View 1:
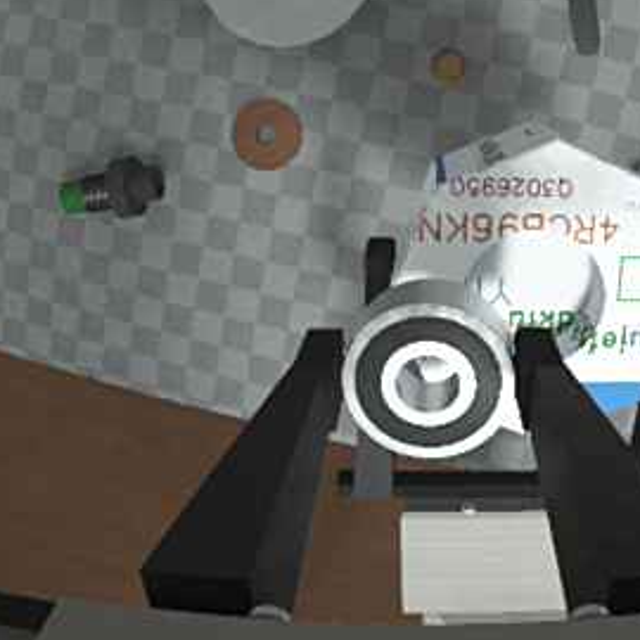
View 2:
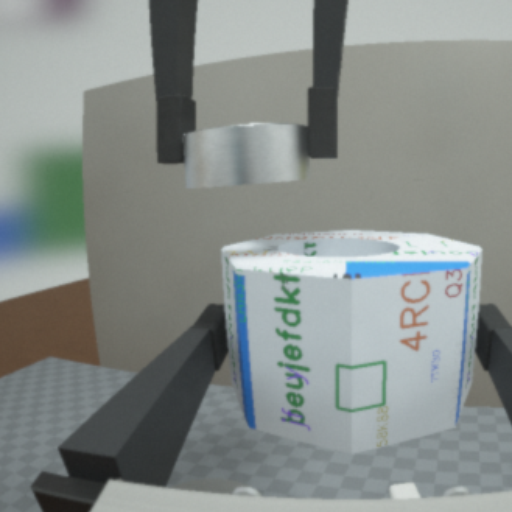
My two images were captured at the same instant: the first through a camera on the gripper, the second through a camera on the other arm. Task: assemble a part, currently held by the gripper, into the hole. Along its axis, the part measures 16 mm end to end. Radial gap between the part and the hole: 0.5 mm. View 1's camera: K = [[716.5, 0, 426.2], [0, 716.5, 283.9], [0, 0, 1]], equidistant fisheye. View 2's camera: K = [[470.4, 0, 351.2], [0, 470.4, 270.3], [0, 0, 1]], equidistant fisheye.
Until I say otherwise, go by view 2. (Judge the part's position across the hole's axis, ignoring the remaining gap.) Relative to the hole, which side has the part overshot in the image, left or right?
Left
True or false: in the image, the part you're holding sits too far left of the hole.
True
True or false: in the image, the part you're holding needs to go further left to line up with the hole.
False
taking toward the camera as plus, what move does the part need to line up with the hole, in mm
-3 mm
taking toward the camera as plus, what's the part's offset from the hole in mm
+3 mm
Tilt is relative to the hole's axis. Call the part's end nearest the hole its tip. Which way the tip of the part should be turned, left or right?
It should be turned to the left.
